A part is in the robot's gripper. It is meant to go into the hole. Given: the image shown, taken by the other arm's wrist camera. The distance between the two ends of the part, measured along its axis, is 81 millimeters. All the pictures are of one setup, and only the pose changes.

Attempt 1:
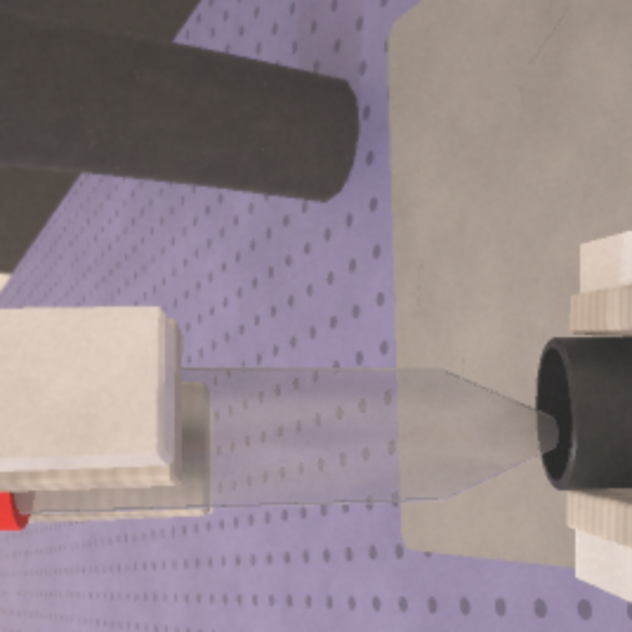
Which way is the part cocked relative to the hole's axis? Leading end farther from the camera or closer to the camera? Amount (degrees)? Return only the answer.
8° farther
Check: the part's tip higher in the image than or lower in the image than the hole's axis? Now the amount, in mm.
2.8 mm lower
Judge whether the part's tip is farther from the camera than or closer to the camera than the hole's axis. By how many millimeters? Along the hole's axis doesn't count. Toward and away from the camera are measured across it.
0.8 mm closer
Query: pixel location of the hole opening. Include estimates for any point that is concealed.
(553, 413)

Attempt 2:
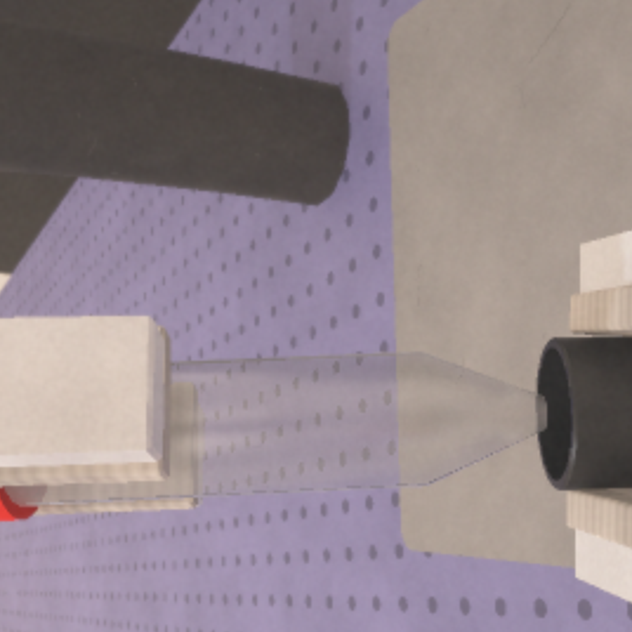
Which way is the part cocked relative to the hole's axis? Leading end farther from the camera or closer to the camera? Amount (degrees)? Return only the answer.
4° closer
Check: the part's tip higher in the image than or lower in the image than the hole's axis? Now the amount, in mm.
0.2 mm higher
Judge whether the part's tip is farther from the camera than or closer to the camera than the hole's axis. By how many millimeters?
6.3 mm closer
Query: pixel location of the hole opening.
(553, 413)

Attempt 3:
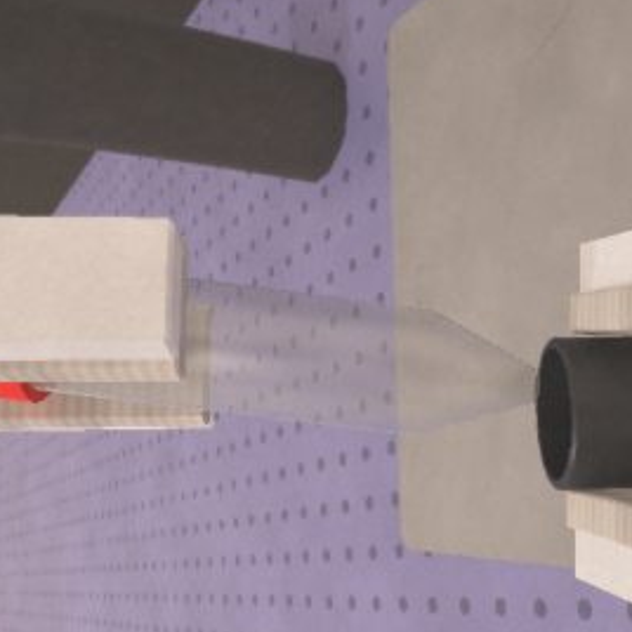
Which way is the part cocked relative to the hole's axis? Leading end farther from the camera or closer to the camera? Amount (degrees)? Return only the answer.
3° closer
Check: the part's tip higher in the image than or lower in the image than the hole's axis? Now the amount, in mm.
4.3 mm higher
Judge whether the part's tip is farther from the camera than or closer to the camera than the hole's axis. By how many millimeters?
1.6 mm farther
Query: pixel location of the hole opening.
(553, 413)

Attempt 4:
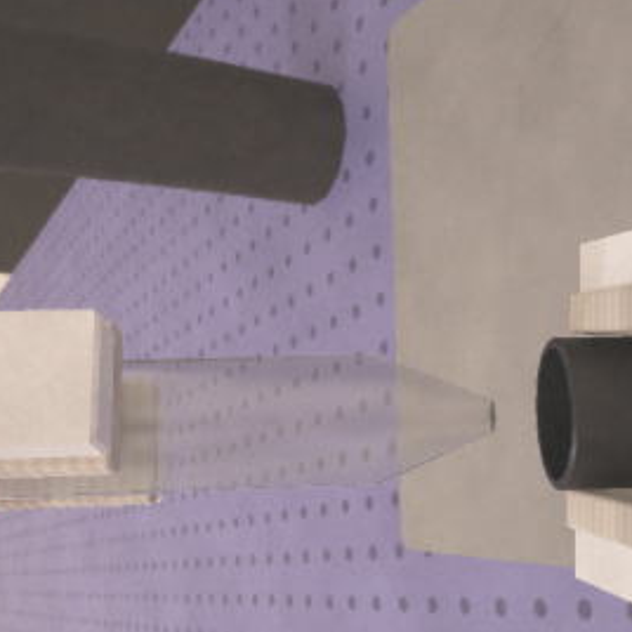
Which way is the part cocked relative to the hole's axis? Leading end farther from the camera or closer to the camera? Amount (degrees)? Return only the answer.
0°
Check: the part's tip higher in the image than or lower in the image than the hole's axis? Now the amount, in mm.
0.0 mm
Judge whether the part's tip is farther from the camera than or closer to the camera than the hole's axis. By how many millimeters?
0.0 mm
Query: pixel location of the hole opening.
(553, 413)

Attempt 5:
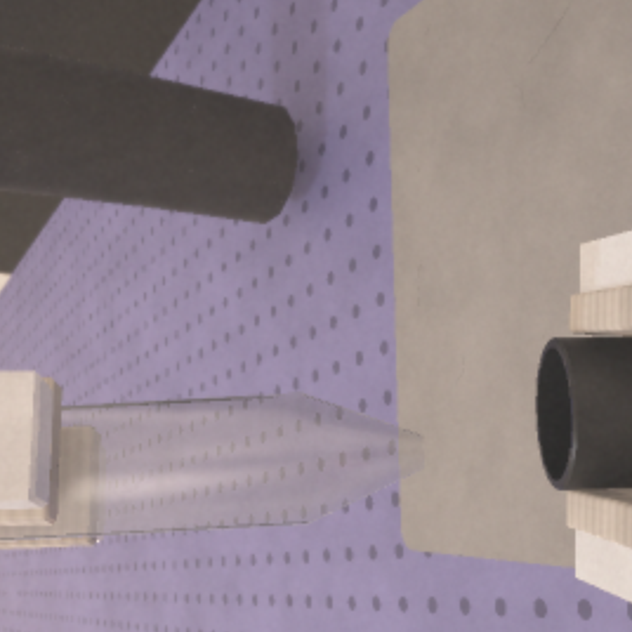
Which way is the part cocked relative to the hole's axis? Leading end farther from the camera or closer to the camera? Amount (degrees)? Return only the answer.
8° closer
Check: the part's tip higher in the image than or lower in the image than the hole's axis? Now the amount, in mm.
5.0 mm lower
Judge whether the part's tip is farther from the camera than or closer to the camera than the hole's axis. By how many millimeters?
2.1 mm closer
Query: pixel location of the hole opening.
(553, 413)

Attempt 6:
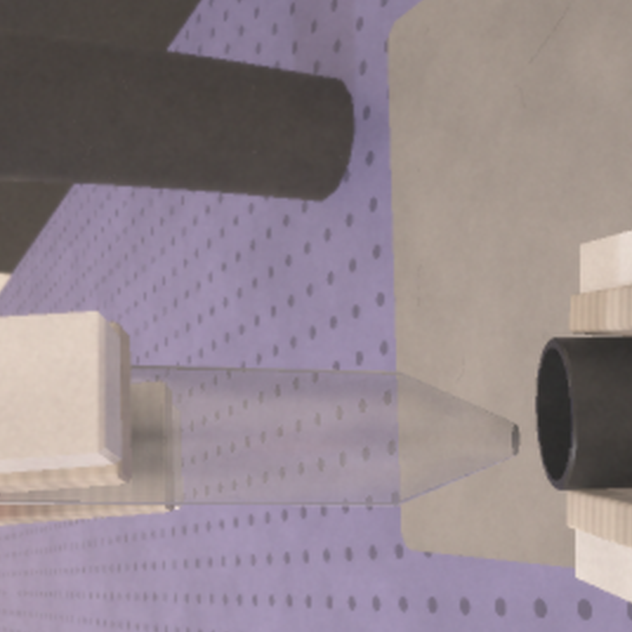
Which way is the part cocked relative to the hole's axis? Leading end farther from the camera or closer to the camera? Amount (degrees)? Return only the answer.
2° farther
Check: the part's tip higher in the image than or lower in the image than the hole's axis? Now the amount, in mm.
3.7 mm lower
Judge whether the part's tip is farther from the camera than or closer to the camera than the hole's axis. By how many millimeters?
3.0 mm closer
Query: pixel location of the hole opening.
(553, 413)

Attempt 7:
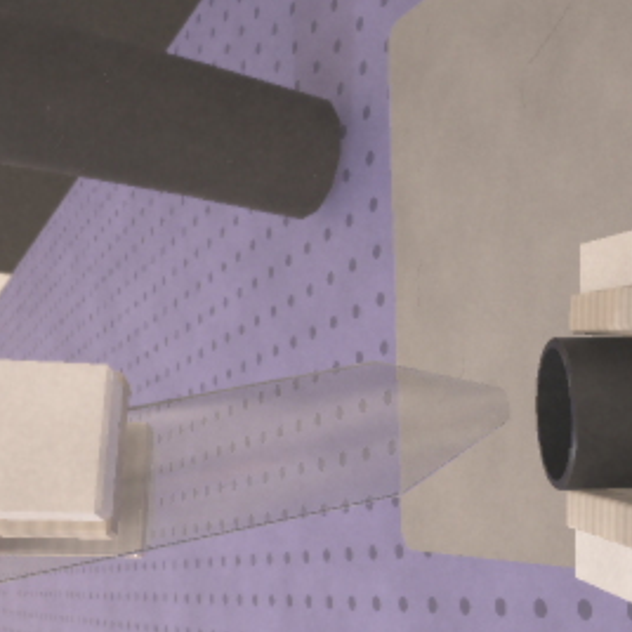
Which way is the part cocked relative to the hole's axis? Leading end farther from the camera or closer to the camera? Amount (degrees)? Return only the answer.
4° farther
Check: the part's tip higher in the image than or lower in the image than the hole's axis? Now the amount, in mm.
1.7 mm higher
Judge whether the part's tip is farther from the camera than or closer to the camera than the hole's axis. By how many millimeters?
6.5 mm closer
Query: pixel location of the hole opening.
(553, 413)

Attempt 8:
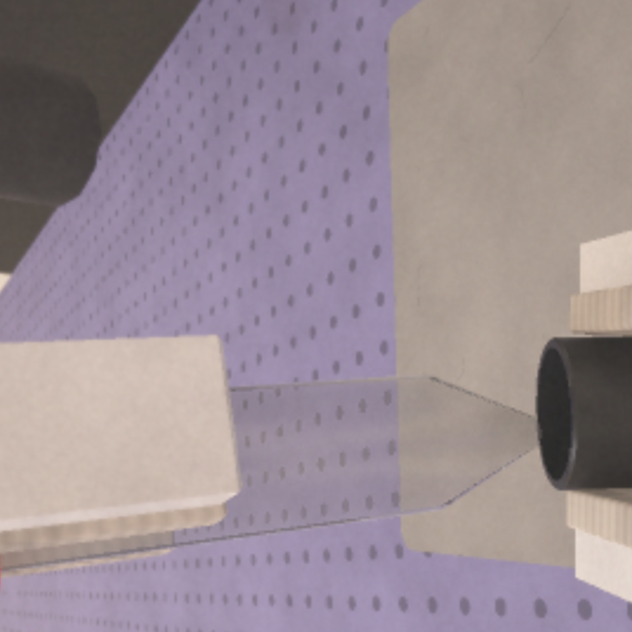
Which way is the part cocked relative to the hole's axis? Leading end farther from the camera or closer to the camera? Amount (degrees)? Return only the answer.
21° farther
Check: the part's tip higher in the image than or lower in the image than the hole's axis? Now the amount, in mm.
2.6 mm lower
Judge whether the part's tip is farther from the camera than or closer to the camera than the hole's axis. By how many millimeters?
0.6 mm closer
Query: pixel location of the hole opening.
(553, 413)
